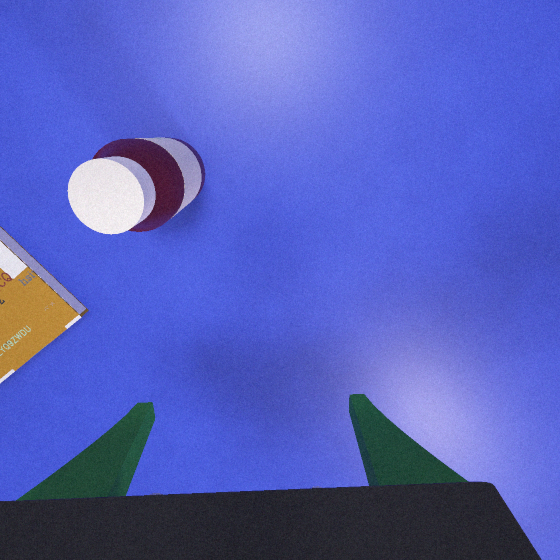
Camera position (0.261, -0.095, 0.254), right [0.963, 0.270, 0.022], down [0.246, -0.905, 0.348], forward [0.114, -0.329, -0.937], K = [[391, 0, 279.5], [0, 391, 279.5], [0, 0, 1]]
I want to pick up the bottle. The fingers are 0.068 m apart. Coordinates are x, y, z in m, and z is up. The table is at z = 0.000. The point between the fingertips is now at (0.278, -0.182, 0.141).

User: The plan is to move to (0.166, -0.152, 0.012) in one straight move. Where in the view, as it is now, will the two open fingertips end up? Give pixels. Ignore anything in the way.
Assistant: (35, 188) and (149, 184)

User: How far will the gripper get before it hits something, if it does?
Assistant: About 0.115 m

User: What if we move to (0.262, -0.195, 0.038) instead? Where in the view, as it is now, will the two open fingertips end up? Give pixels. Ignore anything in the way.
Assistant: (172, 307) and (285, 303)

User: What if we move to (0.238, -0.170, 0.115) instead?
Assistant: (77, 319) and (251, 312)

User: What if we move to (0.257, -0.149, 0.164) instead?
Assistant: (68, 351) and (330, 341)

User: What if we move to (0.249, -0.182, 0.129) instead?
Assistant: (85, 371) and (269, 363)
